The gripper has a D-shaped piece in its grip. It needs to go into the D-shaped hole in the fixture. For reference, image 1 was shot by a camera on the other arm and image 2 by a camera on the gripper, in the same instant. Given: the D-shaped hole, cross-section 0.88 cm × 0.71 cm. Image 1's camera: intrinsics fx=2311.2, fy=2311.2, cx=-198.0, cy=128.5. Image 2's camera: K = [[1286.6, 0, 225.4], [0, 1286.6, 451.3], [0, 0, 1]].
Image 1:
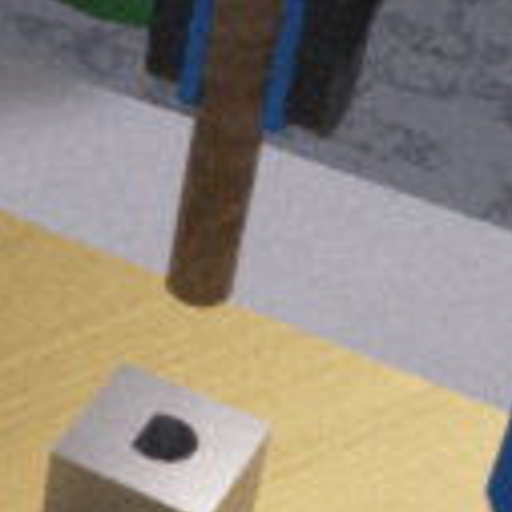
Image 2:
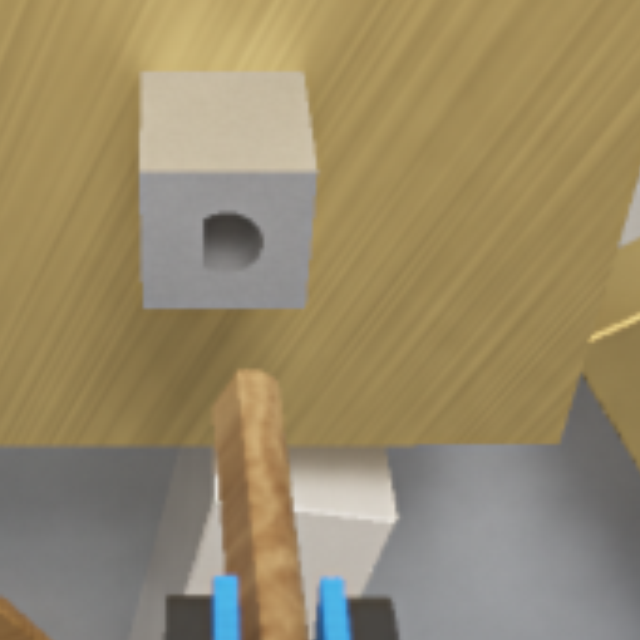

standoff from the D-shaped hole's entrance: 24.8 mm

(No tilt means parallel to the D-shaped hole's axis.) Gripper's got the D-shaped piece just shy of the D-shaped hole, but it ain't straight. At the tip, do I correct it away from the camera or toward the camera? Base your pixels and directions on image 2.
Away

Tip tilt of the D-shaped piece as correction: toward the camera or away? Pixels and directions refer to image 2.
As correction, the tip should be tilted 7° away from the camera.
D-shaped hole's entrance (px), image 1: (162, 437)
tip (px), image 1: (198, 283)

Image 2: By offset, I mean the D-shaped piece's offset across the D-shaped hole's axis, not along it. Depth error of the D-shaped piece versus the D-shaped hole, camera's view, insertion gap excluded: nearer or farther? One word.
farther
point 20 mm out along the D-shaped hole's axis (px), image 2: (231, 356)
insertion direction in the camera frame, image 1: [-0.05, 0.82, 0.57]
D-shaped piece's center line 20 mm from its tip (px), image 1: (223, 153)
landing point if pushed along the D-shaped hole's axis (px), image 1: (167, 446)
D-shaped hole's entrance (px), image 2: (226, 243)
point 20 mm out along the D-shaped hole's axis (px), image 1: (187, 308)

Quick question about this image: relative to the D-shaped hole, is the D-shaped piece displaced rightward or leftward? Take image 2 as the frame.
It's displaced rightward.

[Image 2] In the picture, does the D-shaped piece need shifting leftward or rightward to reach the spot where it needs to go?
It needs shifting leftward.
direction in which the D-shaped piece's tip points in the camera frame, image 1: [-0.02, 0.75, 0.67]
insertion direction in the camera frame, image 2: [-0.03, -0.72, 0.70]

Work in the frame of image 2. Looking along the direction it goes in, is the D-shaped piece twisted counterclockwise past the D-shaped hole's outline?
No.

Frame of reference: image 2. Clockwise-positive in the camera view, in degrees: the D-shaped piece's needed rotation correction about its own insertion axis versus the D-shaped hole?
-23°
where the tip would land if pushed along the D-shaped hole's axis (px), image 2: (235, 250)
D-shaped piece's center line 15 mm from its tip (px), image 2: (254, 511)
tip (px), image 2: (243, 393)

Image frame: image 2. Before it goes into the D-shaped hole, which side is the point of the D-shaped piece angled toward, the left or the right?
It's angled toward the left.

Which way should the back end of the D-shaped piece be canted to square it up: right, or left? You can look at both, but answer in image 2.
It should be canted left.
